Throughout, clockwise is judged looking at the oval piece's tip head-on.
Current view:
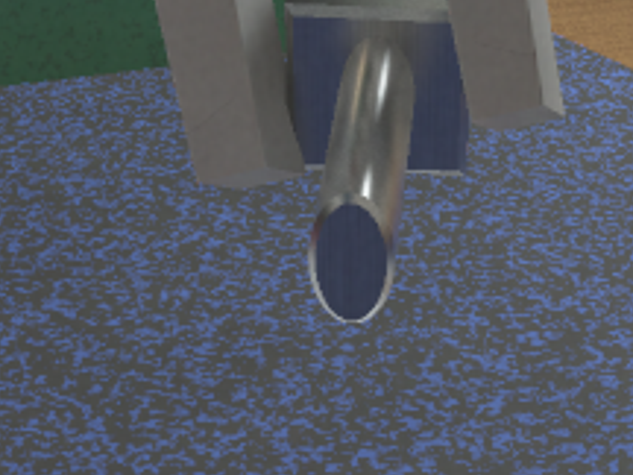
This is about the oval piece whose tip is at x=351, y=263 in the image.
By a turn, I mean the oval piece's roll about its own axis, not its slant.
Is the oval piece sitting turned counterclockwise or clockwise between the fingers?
Clockwise
